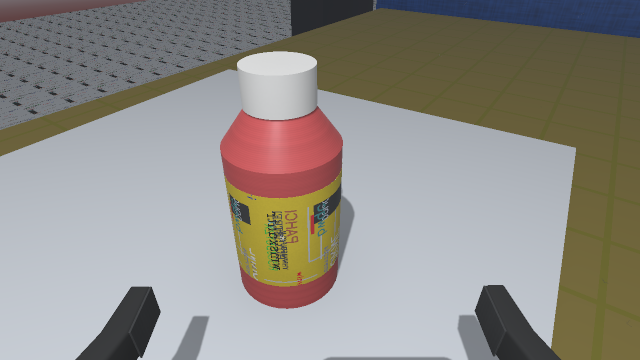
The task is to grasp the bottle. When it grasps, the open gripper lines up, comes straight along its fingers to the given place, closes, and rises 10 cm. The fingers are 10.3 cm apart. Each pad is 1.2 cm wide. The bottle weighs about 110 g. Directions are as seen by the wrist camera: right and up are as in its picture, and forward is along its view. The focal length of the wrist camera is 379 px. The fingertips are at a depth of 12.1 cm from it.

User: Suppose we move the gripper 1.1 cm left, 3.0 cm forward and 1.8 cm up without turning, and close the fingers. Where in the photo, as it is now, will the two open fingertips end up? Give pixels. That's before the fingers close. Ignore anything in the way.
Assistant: (161, 229) and (420, 228)

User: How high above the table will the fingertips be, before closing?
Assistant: 4.3 cm

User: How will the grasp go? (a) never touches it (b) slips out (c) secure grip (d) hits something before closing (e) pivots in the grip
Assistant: b
